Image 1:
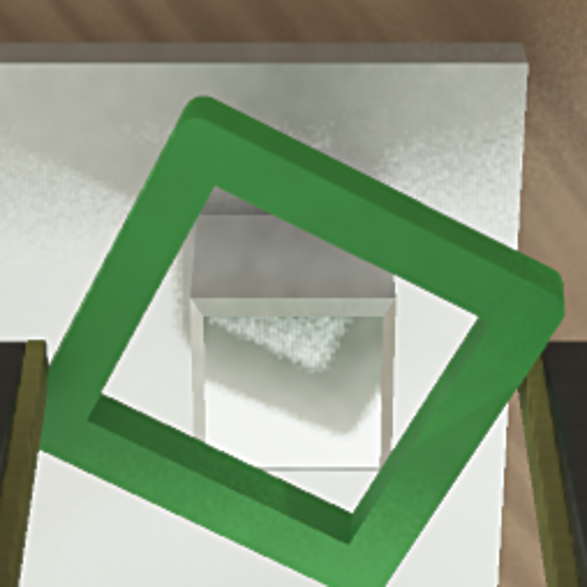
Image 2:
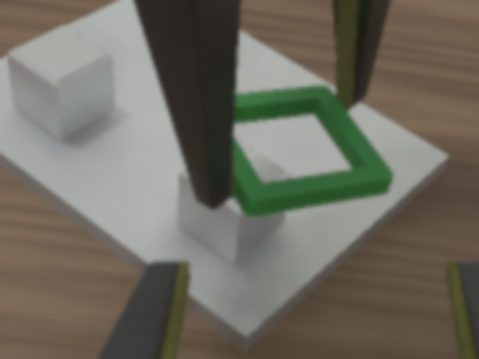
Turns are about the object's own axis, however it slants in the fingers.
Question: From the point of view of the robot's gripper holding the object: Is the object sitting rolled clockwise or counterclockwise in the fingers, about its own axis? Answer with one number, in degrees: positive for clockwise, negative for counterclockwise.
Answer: 27

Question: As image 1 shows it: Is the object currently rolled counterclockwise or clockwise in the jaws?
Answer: Clockwise

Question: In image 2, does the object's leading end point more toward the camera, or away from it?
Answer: Away

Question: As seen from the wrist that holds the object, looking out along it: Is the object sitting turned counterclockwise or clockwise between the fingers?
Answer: Clockwise
